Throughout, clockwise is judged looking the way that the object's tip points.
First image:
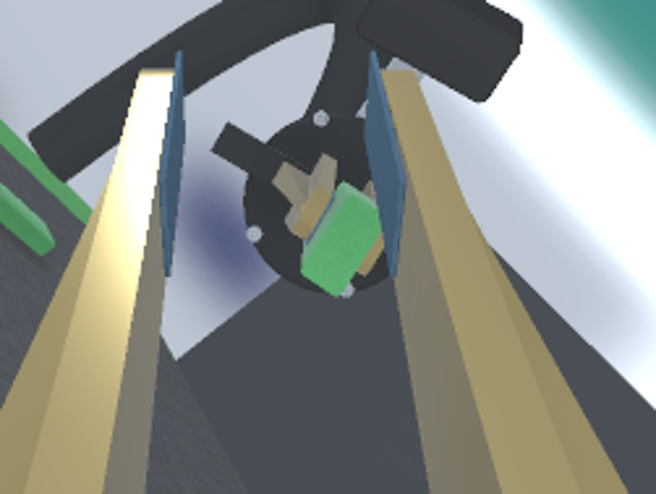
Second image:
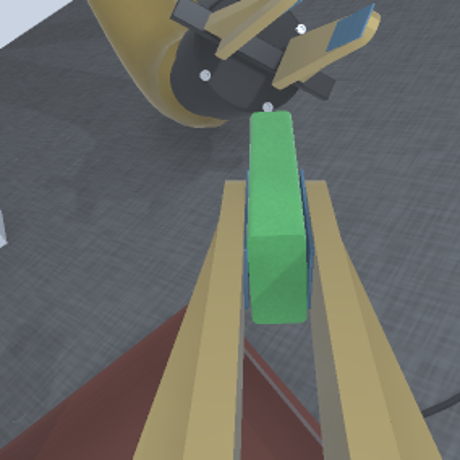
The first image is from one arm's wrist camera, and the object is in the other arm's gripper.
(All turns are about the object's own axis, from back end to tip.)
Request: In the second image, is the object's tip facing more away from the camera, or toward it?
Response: away
